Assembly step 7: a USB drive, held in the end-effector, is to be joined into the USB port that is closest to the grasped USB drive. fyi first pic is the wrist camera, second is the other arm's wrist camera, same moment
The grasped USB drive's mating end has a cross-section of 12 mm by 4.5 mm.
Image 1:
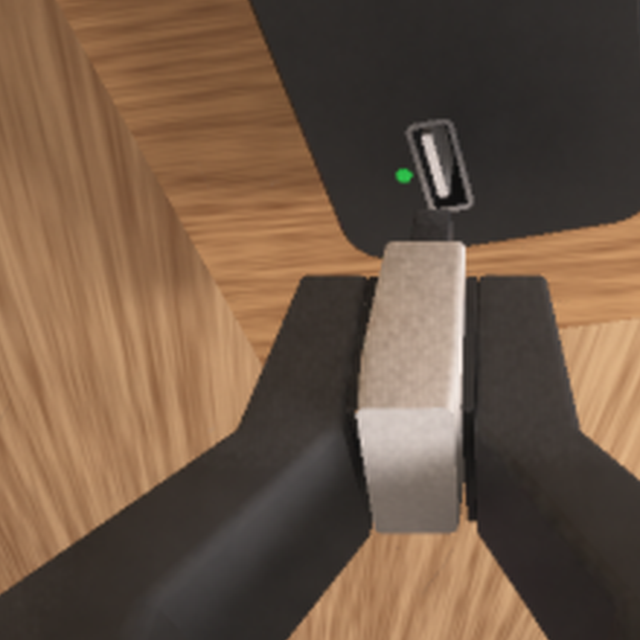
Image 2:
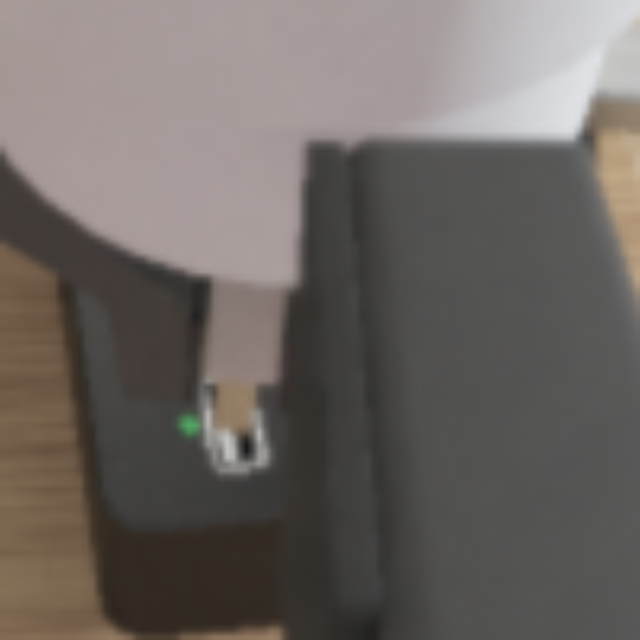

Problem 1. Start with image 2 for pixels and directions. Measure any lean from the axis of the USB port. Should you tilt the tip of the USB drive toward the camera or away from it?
away

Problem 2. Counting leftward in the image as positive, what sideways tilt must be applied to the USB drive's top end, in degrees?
2.4°

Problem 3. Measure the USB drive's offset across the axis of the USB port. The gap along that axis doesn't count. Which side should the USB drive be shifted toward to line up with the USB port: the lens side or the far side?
the far side

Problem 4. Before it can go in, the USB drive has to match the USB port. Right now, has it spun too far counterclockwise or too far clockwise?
clockwise
